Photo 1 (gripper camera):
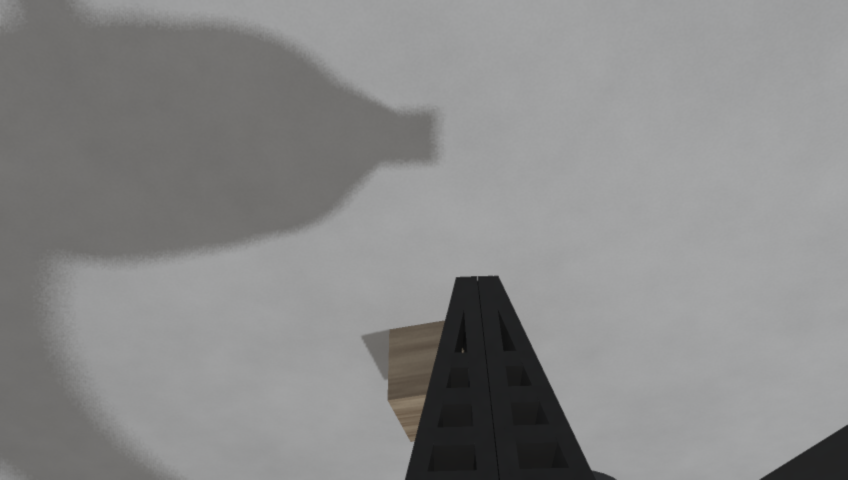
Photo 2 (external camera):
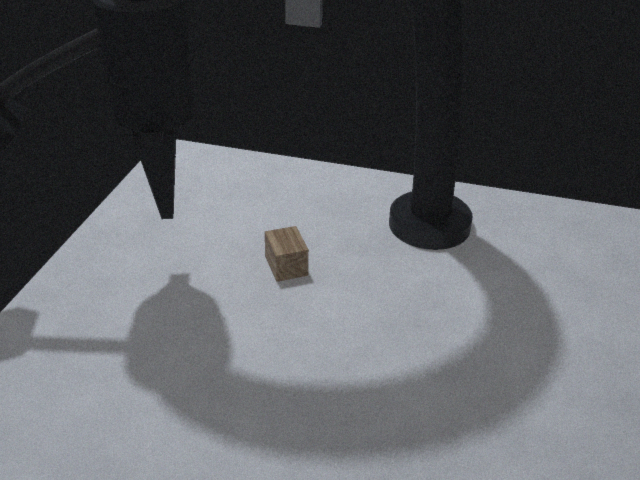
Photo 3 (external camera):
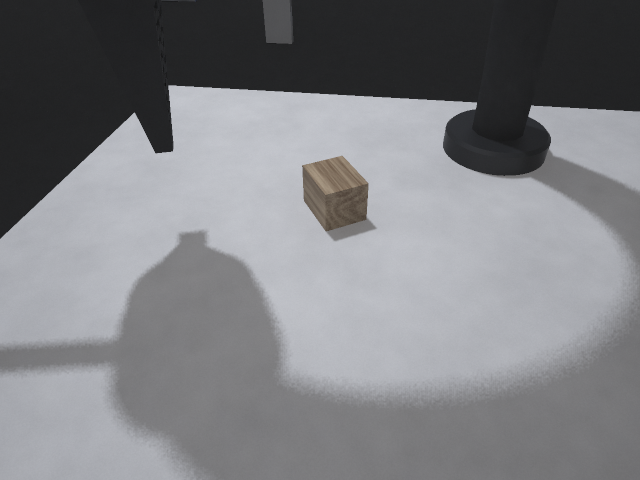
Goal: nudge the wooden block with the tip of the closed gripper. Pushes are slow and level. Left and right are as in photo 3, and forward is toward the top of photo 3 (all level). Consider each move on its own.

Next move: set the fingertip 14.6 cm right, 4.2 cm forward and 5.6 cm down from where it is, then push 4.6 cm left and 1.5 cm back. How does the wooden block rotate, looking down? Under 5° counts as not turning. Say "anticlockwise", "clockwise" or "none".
anticlockwise

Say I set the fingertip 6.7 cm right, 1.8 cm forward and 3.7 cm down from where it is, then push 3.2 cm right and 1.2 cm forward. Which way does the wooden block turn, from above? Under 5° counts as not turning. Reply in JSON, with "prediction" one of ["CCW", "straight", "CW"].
{"prediction": "CW"}

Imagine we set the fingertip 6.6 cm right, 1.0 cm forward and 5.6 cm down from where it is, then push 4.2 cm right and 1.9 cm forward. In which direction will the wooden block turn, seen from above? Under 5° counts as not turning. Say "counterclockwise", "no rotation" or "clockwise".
clockwise

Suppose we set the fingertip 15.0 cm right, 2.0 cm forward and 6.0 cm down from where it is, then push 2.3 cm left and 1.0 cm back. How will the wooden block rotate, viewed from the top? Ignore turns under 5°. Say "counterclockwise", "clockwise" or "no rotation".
clockwise

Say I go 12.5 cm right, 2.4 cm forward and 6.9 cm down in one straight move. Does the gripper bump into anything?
Yes.

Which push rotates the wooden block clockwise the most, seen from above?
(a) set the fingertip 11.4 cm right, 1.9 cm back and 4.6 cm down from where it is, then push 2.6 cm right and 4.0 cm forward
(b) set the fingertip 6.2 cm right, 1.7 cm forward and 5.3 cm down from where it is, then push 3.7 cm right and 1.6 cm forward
(b)

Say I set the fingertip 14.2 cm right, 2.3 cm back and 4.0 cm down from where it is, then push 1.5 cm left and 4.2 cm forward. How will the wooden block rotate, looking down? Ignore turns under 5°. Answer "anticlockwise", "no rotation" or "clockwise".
anticlockwise
